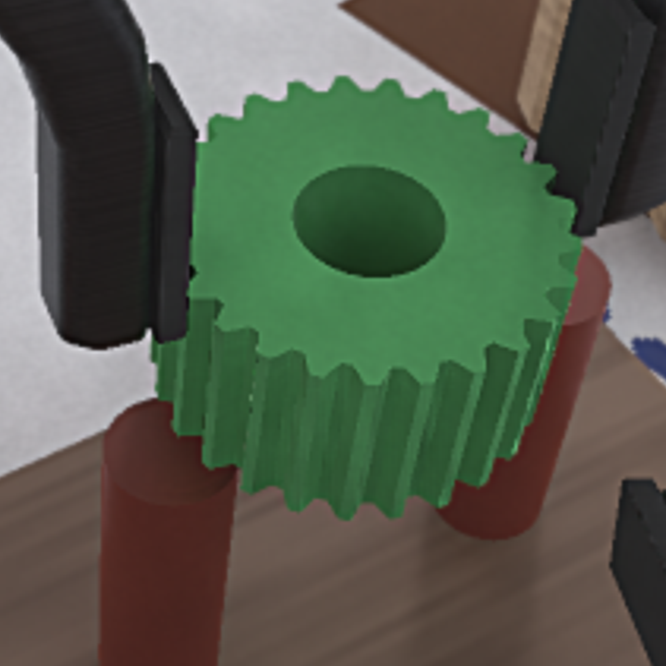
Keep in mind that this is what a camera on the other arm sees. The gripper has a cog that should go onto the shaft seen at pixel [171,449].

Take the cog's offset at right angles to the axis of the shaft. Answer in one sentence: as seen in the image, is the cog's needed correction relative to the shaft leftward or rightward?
Its needed correction is leftward.
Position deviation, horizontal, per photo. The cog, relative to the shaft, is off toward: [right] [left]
Right
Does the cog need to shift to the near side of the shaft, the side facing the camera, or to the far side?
near
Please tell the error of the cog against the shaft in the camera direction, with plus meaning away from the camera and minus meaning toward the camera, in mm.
+8.6 mm
